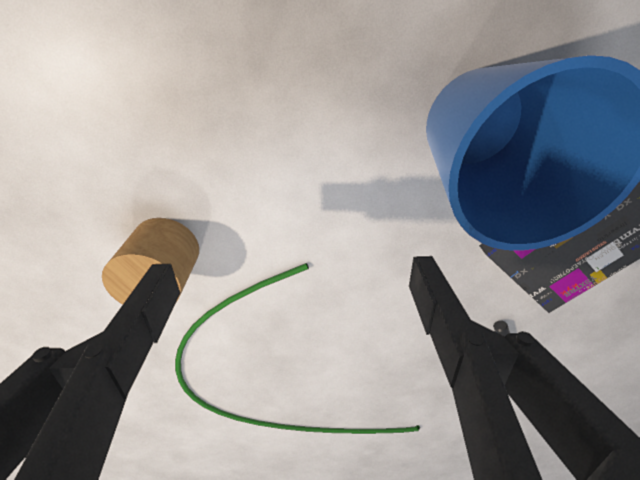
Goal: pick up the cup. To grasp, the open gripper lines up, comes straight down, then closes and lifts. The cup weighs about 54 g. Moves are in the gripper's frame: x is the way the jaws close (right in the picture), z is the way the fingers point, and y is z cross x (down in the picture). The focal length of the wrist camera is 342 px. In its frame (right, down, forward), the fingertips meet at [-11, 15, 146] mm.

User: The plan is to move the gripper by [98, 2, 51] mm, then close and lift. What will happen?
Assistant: A finger catches its edge, and pushes it aside.
